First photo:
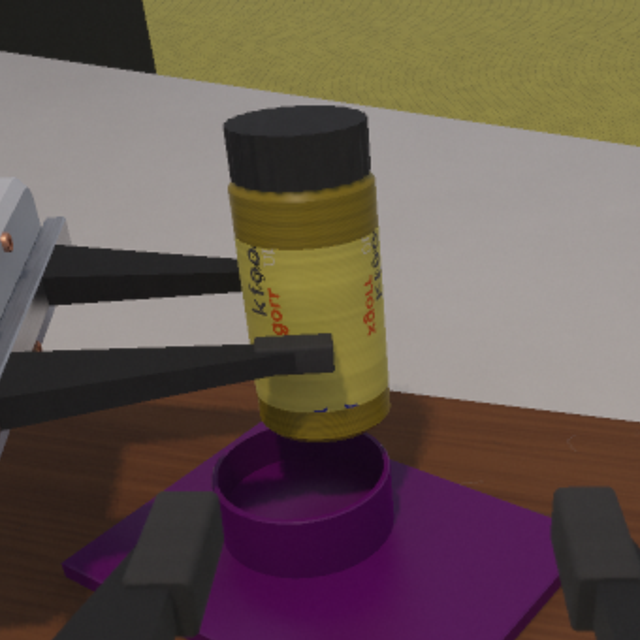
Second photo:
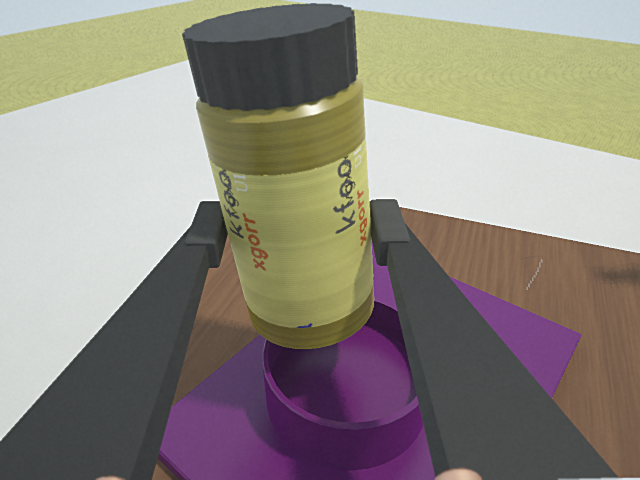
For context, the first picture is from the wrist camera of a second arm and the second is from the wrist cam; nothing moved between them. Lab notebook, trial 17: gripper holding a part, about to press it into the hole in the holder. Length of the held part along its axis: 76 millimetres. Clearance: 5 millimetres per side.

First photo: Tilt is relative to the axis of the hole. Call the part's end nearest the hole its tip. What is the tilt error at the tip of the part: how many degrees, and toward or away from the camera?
6° toward the camera
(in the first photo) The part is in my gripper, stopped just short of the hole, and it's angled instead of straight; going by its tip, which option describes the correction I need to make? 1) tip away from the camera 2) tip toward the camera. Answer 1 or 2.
1
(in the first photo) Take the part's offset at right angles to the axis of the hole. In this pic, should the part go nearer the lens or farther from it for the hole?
Nearer
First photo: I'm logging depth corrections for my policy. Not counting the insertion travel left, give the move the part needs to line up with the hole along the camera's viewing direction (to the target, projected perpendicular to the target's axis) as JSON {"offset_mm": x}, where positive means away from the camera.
{"offset_mm": -10}
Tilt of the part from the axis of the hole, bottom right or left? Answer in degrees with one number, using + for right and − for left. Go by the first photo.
-1
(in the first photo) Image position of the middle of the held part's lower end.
(326, 415)
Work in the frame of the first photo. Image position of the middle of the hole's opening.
(300, 467)
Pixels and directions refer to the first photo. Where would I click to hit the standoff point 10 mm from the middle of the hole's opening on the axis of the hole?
(296, 437)
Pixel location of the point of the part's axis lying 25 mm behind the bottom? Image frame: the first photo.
(317, 328)
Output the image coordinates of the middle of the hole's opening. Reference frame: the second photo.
(348, 350)
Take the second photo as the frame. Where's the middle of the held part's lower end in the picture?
(312, 306)
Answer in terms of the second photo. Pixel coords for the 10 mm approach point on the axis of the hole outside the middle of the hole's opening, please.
(349, 325)
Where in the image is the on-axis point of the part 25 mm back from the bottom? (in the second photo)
(301, 234)
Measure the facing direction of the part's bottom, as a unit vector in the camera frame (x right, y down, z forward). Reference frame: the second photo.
[0.10, 0.82, 0.56]
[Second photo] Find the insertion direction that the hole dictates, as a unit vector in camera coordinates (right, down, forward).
[0.00, 0.82, 0.57]
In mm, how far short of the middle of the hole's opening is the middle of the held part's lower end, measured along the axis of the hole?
10 mm
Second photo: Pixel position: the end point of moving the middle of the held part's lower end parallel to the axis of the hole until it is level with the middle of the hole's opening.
(312, 330)
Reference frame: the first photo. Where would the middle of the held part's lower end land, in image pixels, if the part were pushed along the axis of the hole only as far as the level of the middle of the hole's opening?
(329, 444)
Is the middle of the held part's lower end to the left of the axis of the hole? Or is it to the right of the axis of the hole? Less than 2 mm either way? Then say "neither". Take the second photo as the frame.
left
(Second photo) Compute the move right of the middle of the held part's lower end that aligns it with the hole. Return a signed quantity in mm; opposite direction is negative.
+10
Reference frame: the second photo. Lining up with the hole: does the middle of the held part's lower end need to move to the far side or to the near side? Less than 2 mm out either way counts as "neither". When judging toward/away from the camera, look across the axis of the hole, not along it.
near side
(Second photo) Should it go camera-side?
Yes.
